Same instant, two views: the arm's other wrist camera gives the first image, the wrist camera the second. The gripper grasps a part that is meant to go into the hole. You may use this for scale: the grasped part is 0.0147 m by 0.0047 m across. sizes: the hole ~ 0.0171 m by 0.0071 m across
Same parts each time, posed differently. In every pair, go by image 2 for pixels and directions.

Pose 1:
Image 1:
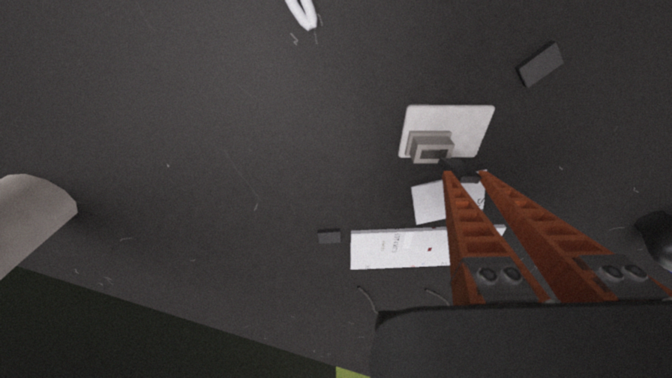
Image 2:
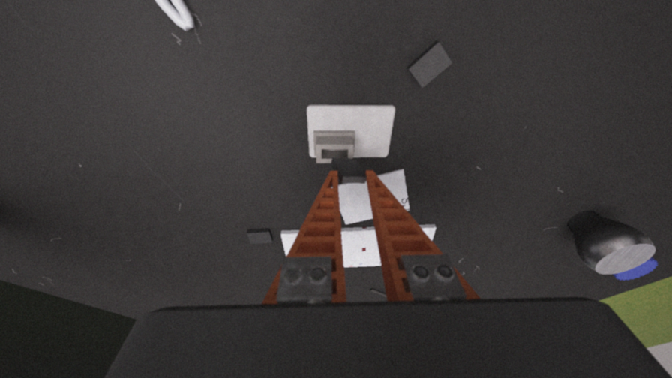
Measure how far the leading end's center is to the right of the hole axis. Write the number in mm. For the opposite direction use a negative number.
5
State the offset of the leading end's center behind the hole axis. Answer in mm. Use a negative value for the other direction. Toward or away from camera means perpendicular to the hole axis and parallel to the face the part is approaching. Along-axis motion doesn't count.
-1
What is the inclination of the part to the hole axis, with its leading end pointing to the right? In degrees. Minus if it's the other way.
-16
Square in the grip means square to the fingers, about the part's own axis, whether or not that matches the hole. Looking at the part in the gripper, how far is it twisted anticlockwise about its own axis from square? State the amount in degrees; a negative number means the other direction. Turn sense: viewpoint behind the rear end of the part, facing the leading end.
-13

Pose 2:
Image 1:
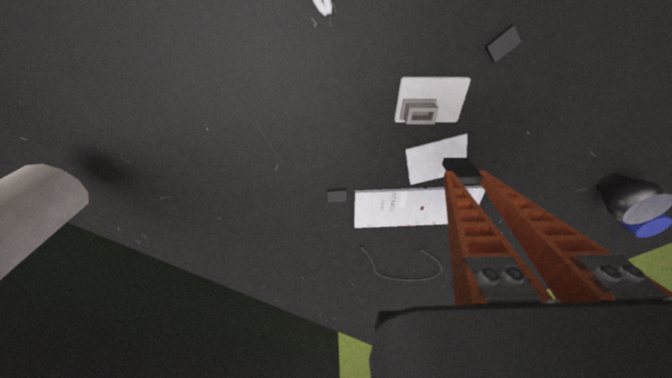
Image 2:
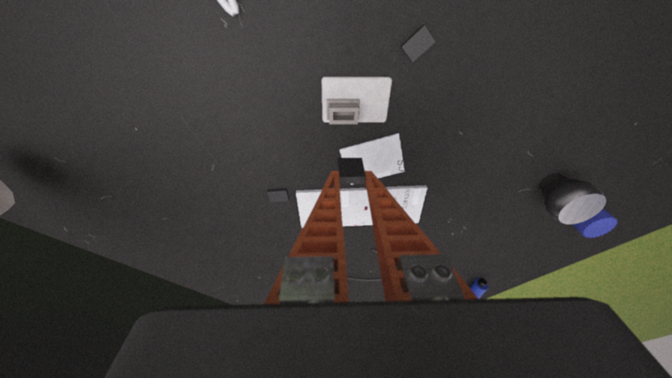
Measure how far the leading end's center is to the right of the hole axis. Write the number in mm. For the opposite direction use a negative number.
0
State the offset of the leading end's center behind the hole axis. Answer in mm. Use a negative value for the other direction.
0
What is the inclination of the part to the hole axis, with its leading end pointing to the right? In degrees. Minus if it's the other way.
0
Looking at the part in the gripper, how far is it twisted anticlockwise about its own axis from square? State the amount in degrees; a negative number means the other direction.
0

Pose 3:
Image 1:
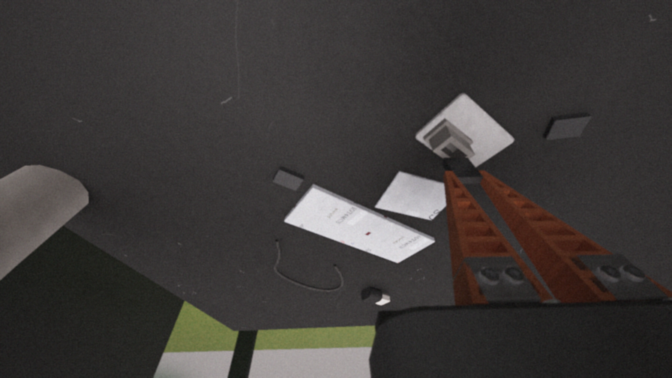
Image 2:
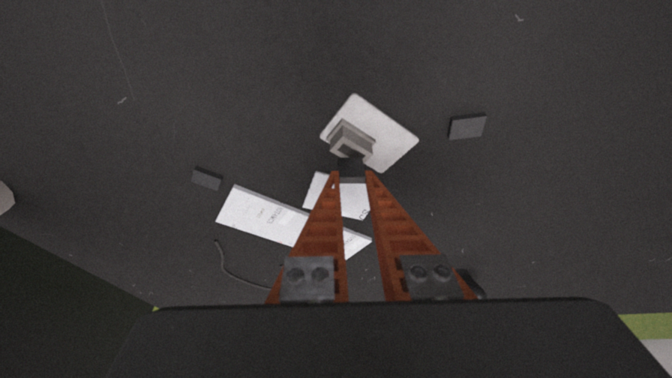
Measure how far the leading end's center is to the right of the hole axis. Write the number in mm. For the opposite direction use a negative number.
-1
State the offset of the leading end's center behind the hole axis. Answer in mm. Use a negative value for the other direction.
1
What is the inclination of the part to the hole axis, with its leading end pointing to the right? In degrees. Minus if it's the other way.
-3
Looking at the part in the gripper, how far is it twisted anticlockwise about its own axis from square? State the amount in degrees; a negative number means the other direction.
0

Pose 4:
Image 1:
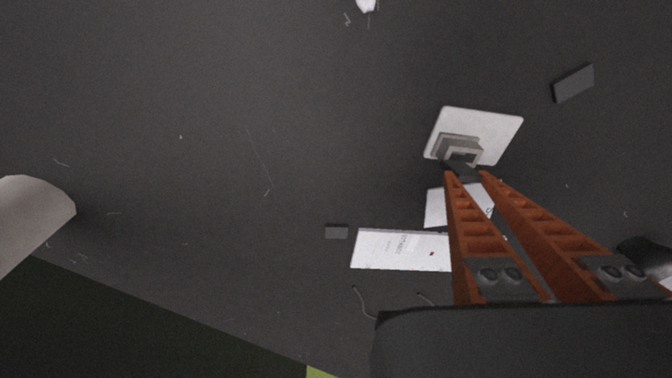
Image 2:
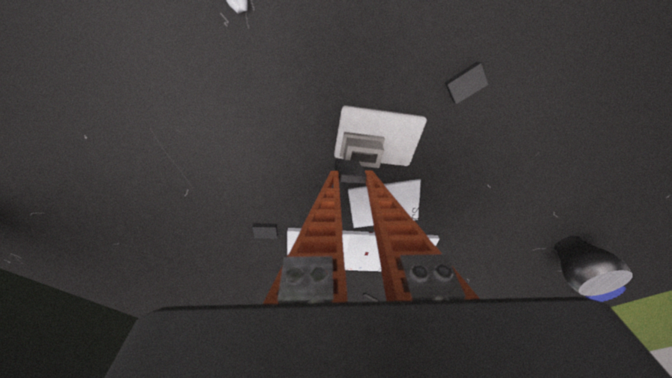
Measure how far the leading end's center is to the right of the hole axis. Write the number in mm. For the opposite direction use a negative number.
-12
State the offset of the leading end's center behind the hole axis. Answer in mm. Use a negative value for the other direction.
-4
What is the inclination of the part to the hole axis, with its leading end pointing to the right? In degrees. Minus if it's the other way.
-9
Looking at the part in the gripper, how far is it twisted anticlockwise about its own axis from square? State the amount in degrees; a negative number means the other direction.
-8

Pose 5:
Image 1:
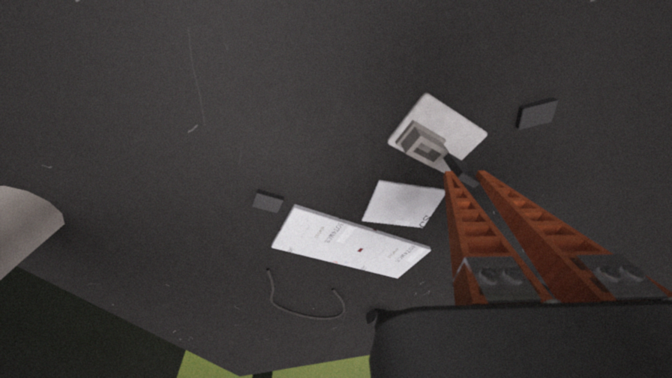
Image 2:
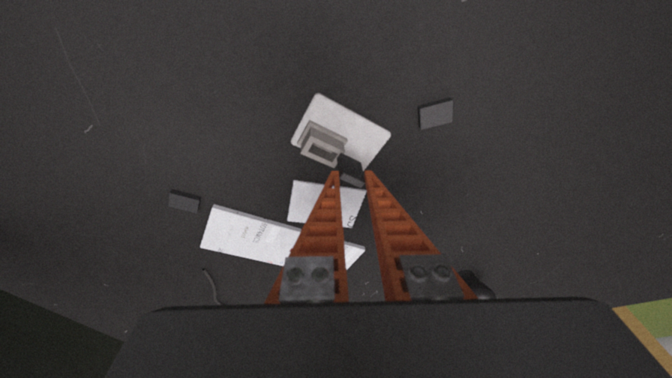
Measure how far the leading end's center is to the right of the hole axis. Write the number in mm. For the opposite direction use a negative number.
15
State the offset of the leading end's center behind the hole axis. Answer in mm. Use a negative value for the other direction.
5
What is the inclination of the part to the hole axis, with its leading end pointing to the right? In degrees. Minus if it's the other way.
0
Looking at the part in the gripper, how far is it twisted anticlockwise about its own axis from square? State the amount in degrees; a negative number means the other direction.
-30
